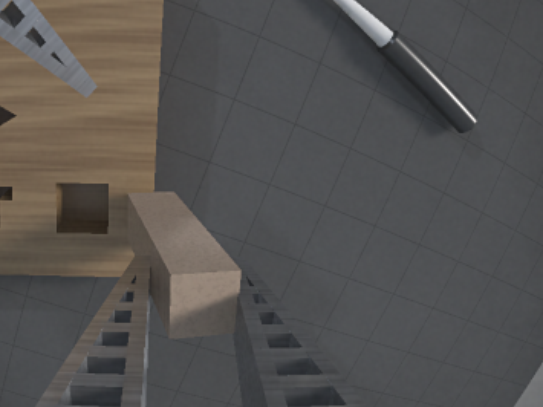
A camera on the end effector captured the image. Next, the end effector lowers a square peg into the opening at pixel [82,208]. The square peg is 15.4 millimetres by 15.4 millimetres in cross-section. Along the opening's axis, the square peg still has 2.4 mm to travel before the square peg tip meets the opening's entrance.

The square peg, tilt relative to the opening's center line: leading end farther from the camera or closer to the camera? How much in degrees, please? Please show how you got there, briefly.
Leading end at [150, 215]
50 mm back along its center line: [186, 275]
If it were straight, that would be at [157, 278]
The difference has a component of 4.7 px closer to the camera
At about 3.78 px/mm, that's 4.7 / 3.78 = 1.2 mm
Its rear end leans asin(1.2 / 50) = 1° that way, so its leading end points farther from the camera
Answer: 1° farther

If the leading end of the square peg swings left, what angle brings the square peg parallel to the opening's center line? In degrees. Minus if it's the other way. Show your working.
Leading end at [150, 215]
50 mm back along its center line: [186, 275]
If it were straight, that would be at [157, 278]
The difference has a component of 28.9 px right
At about 4.1 px/mm, that's 28.9 / 4.1 = 7.0 mm
Its rear end leans asin(7.0 / 50) = 8° that way, so its leading end points left
Answer: -8

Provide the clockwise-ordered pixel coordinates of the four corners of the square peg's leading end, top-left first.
[127, 193], [173, 191], [172, 235], [127, 238]

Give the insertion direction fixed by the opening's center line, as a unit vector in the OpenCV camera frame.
[-0.08, -0.38, 0.92]

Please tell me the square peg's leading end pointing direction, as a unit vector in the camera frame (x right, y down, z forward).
[-0.22, -0.36, 0.91]

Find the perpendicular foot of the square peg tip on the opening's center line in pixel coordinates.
[81, 210]

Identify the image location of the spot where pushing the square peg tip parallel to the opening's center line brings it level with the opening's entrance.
[150, 212]
